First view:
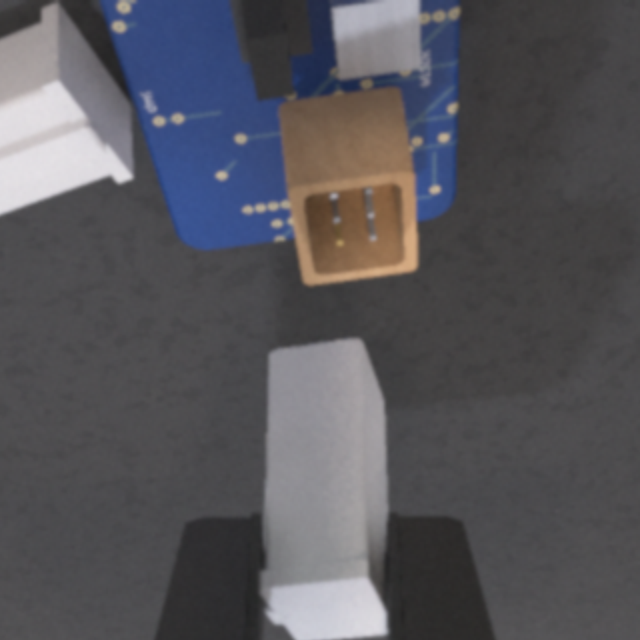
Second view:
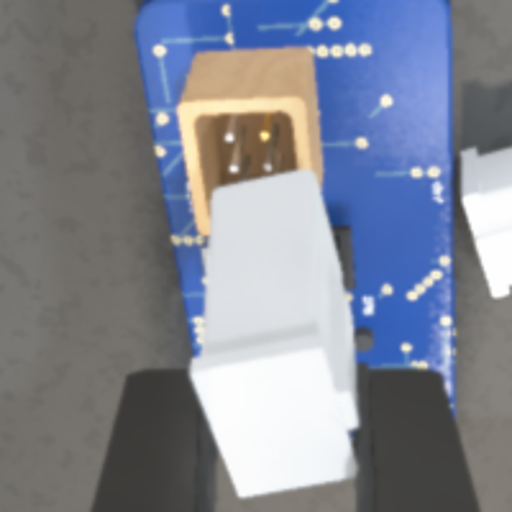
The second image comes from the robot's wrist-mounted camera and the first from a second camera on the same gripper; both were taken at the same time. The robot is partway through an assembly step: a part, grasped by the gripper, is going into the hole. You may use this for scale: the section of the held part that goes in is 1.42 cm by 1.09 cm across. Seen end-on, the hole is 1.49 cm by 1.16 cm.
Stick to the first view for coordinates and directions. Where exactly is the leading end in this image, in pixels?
(328, 377)
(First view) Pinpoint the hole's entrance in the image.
(356, 231)
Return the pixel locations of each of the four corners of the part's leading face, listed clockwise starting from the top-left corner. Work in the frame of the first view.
(266, 349), (361, 335), (385, 403), (299, 415)
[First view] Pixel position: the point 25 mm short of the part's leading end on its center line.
(330, 571)
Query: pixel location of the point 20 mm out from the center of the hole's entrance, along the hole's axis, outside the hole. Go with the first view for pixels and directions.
(375, 371)
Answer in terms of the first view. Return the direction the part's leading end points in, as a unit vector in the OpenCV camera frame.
[-0.01, -0.91, 0.41]
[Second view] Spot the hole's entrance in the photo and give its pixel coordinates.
(249, 169)
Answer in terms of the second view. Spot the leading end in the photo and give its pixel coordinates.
(278, 233)
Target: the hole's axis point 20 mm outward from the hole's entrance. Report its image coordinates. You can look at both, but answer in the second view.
(228, 266)
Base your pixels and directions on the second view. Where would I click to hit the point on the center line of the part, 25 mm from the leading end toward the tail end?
(278, 391)
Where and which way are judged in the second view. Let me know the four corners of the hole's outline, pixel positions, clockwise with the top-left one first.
(191, 114), (292, 110), (303, 222), (209, 225)
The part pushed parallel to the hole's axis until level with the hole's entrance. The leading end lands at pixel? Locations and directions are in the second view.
(292, 147)
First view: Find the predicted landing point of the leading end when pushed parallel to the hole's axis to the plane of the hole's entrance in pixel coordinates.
(313, 252)
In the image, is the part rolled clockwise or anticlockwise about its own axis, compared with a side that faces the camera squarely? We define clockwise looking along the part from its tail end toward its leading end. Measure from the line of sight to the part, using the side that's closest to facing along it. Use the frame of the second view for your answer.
anticlockwise
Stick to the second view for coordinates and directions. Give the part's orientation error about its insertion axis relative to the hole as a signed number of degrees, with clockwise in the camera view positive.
-8°
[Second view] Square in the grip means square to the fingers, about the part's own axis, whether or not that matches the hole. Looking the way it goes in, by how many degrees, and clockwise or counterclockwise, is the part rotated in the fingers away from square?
It's rotated 14° counterclockwise away from square.
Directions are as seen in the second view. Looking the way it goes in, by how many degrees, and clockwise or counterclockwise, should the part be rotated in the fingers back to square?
It should be rotated 14° clockwise back to square.
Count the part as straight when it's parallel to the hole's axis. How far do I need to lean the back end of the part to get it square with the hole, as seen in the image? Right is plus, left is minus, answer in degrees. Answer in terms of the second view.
-5°
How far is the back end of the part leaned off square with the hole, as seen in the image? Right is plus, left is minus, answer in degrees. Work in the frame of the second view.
5°
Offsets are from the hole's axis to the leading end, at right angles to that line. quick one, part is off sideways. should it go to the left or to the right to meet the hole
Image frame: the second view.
to the left
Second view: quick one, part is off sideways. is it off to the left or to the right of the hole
to the right
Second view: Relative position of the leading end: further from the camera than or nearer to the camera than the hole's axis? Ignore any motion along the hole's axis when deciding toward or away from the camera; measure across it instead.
nearer
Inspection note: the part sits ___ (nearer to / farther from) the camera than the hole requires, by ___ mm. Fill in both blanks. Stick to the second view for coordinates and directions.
Nearer to, 4 mm
